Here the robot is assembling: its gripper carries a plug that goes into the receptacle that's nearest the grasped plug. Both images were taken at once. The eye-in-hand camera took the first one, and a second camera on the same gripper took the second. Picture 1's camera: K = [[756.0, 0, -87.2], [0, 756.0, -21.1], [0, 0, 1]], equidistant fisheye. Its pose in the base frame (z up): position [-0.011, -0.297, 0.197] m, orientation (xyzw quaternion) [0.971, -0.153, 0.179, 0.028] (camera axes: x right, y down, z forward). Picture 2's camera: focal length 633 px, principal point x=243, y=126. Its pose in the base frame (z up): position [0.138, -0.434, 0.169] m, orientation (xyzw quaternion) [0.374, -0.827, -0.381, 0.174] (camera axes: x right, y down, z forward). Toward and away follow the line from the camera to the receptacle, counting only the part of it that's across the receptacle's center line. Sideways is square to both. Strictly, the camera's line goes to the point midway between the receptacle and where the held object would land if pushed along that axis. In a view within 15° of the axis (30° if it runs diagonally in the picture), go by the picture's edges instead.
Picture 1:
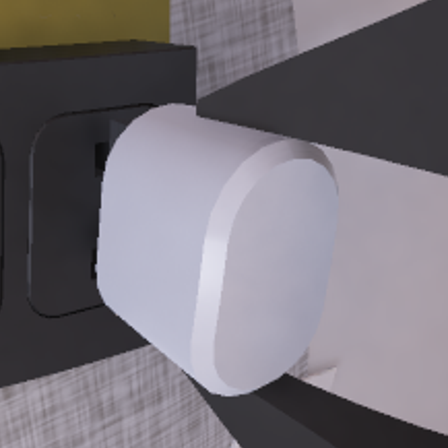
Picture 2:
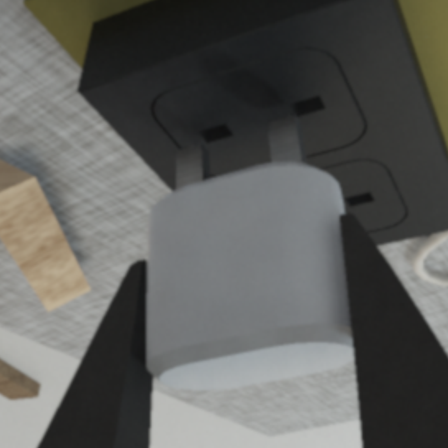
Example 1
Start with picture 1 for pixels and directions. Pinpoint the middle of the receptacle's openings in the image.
x=102, y=211
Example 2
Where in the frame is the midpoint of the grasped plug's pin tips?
x=114, y=188
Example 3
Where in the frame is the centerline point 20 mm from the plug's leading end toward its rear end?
x=169, y=219
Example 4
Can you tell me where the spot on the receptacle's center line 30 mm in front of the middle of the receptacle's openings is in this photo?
x=203, y=256
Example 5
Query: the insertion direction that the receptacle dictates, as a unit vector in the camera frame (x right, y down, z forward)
[-0.36, 0.00, 0.93]
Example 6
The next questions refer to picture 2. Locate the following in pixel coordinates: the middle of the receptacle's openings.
x=260, y=120
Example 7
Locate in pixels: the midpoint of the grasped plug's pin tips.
x=237, y=135
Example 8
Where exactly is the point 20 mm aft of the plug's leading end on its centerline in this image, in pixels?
x=243, y=217
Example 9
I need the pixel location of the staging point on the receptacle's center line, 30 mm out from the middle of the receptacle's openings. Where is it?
x=263, y=239
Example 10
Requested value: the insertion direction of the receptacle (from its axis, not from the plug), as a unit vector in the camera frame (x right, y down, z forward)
[0.00, -0.76, 0.65]
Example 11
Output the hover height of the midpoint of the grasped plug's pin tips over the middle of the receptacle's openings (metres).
0.0029
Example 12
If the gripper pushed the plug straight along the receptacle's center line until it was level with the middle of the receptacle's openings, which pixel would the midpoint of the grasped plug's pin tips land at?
x=237, y=125
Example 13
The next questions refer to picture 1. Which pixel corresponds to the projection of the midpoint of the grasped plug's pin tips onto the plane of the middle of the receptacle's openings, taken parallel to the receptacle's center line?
x=106, y=185
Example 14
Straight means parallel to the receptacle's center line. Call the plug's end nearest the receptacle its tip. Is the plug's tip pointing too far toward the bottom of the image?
No
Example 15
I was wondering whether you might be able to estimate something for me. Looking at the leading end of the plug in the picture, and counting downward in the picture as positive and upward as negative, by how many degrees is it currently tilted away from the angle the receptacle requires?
-5°
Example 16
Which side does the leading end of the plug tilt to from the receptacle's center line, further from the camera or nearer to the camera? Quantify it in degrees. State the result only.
5 deg further
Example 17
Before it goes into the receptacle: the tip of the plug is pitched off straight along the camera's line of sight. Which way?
Away from the lens
